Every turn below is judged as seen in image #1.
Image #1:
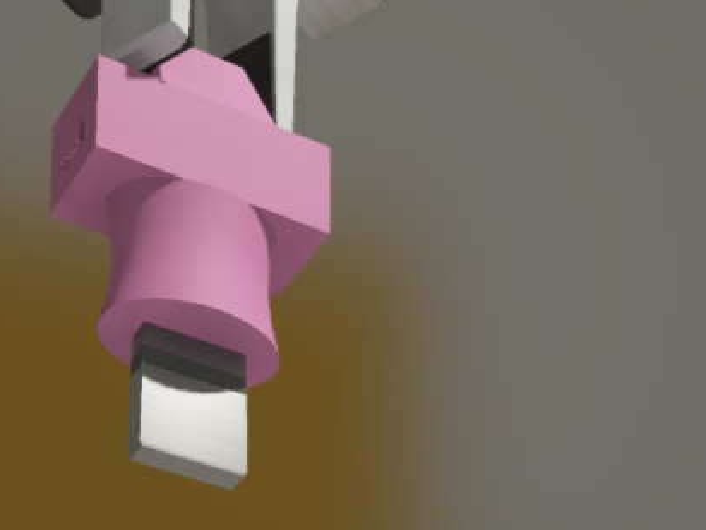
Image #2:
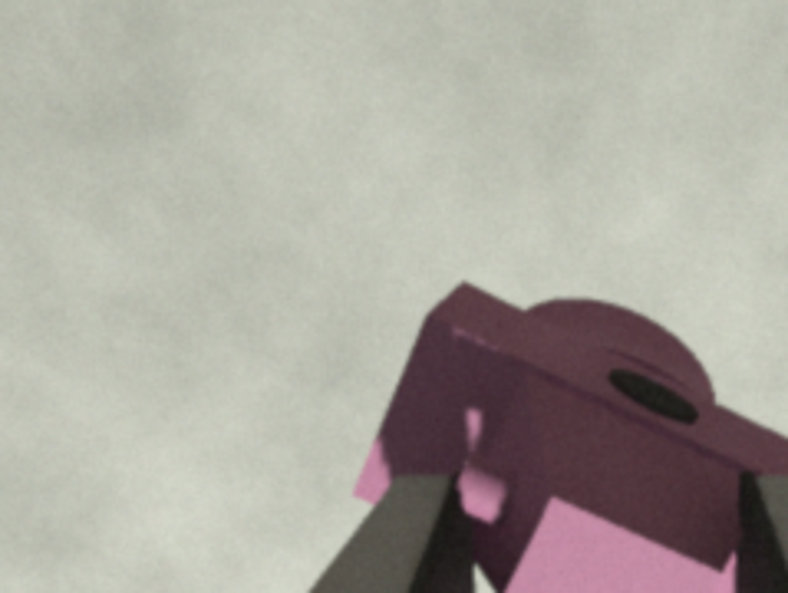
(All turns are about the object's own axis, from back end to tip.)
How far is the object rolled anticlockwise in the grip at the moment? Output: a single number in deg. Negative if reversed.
26

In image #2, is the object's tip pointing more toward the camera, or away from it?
Away

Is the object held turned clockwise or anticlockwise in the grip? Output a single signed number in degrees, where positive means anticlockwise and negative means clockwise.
26
